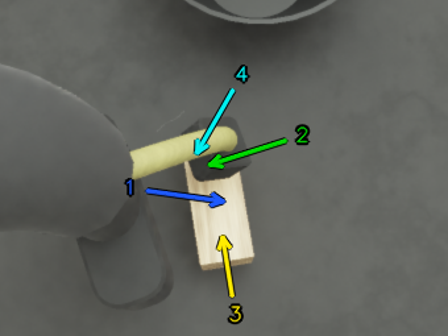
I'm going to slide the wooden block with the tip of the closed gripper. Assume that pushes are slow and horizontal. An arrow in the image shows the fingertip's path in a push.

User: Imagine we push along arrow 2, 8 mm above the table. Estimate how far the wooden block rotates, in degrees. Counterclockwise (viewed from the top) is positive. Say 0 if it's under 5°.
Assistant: 32
